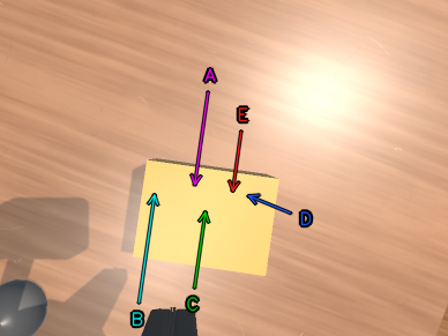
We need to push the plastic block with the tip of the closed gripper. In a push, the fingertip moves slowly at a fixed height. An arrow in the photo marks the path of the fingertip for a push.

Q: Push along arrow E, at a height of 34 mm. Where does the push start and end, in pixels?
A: From [241, 131] to [232, 190]

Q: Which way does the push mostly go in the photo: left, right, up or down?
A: down

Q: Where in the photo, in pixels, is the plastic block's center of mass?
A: [205, 211]

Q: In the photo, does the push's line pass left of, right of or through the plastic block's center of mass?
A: Right of it

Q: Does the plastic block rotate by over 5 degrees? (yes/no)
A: yes
